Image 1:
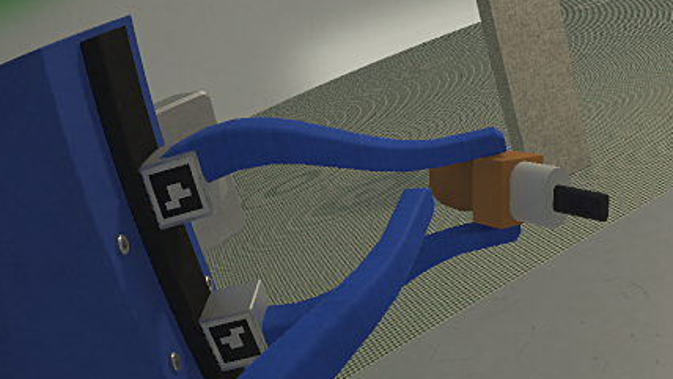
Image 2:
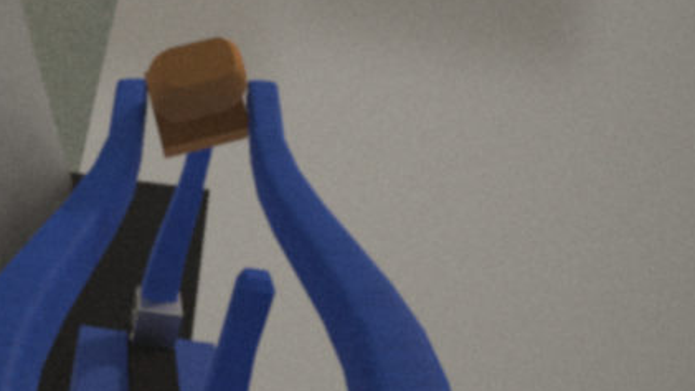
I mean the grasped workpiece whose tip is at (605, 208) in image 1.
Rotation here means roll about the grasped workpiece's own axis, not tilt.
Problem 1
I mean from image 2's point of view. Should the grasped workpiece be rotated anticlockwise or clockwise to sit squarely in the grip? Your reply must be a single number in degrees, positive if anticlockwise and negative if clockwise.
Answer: -15

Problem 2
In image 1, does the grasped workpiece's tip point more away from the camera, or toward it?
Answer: toward

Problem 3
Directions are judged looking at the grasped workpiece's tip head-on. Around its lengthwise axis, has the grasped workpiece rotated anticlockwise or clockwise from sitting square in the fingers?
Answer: clockwise

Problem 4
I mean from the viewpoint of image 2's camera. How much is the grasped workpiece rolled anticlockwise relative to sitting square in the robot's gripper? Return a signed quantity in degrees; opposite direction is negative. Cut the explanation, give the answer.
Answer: 15
